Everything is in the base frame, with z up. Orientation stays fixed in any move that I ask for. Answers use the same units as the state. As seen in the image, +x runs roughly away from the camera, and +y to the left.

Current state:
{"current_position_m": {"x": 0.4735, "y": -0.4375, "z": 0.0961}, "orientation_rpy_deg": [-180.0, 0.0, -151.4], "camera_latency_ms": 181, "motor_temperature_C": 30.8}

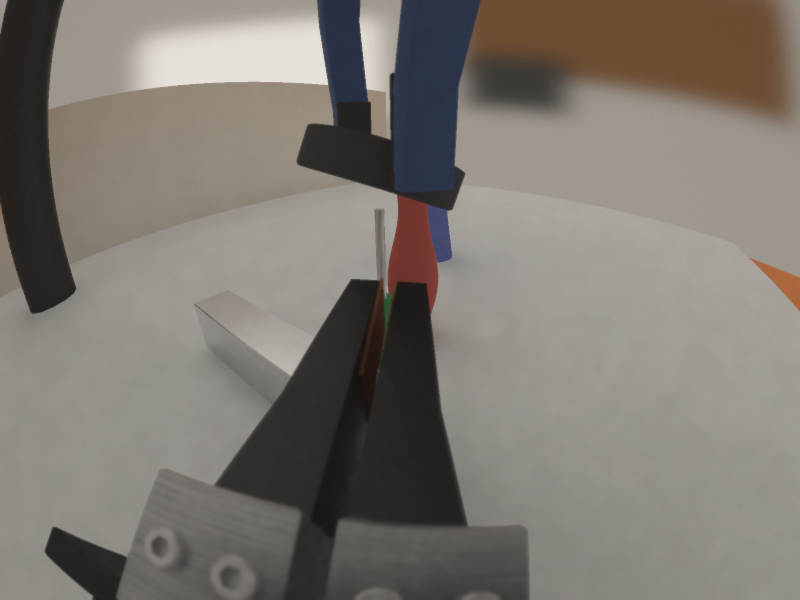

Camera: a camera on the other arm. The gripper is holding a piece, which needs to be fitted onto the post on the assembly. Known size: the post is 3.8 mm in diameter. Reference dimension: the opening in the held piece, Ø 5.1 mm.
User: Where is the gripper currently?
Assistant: {"x": 0.4735, "y": -0.4375, "z": 0.0961}
